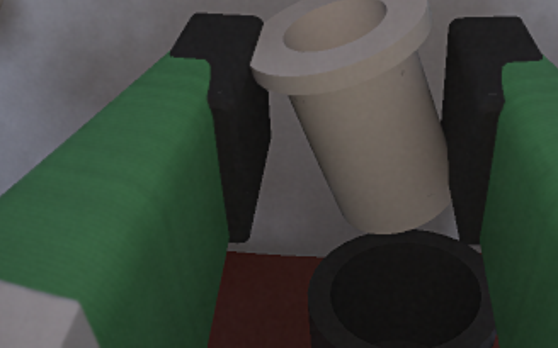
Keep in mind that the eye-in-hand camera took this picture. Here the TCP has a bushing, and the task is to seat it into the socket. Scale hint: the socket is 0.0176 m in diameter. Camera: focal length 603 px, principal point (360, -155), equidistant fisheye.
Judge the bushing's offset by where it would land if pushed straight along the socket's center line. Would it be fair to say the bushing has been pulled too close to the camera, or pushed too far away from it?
pushed
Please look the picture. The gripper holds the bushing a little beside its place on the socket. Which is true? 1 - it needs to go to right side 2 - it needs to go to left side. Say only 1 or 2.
1
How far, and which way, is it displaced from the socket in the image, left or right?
1.8 mm left
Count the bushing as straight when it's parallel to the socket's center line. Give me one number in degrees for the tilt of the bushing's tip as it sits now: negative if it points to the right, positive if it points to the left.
-17.6°
